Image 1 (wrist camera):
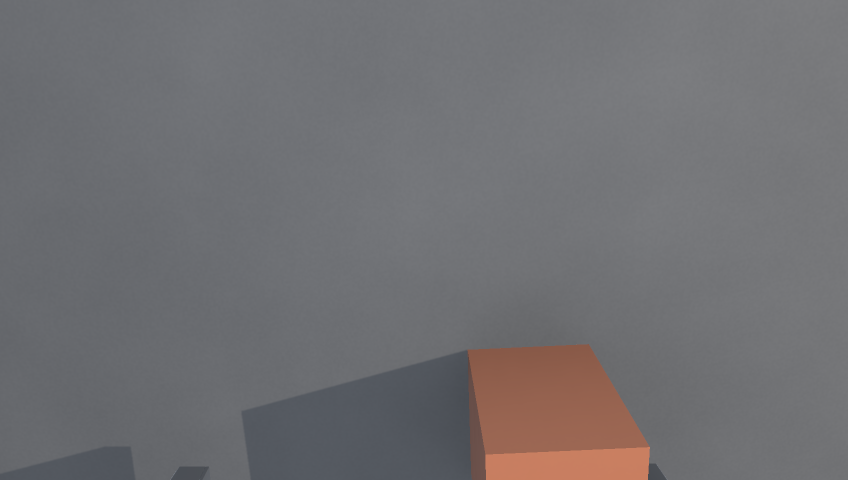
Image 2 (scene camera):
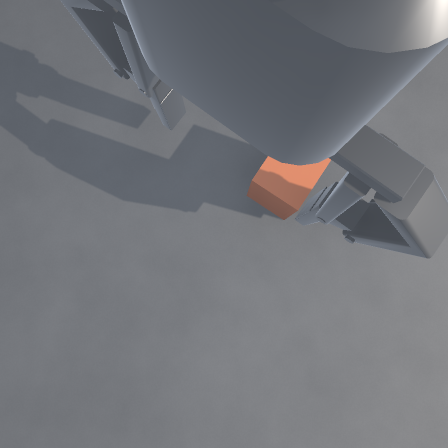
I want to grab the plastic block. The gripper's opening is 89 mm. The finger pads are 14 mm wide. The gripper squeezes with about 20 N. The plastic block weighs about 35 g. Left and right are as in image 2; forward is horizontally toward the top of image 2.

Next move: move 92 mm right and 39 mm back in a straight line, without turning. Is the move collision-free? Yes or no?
No
